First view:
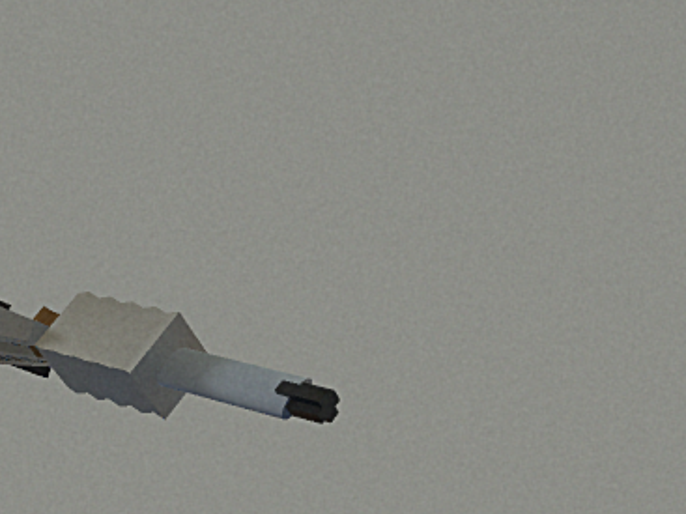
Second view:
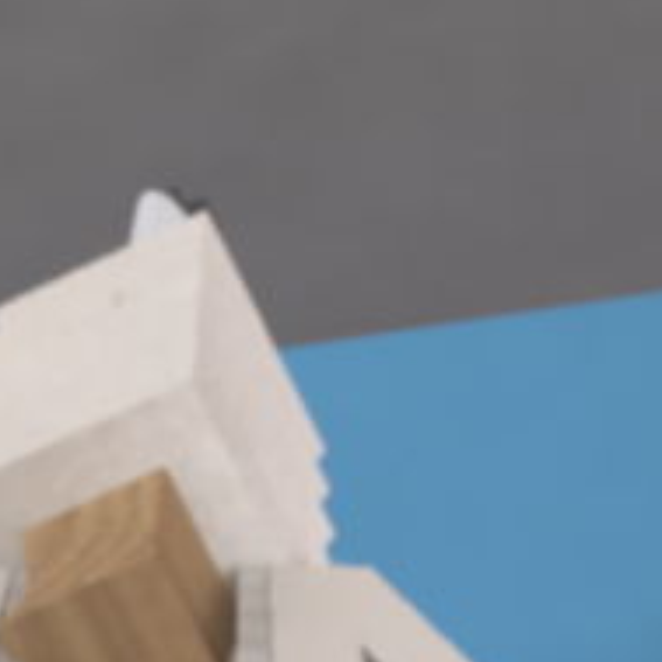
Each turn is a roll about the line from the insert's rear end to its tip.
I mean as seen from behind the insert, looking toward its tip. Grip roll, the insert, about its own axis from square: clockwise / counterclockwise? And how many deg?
Counterclockwise, 25°
